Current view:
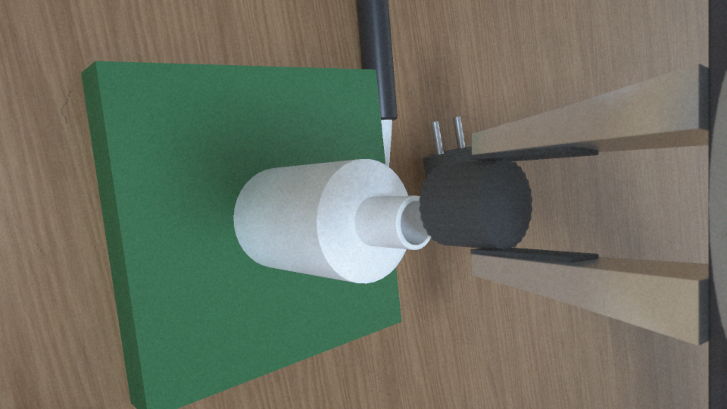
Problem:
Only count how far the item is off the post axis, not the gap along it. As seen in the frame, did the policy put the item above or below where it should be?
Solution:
Above
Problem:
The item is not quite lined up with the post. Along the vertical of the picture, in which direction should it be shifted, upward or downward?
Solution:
Downward
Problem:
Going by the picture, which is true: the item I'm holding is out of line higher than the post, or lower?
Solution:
higher
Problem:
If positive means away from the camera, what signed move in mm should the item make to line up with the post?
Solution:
+0.8 mm
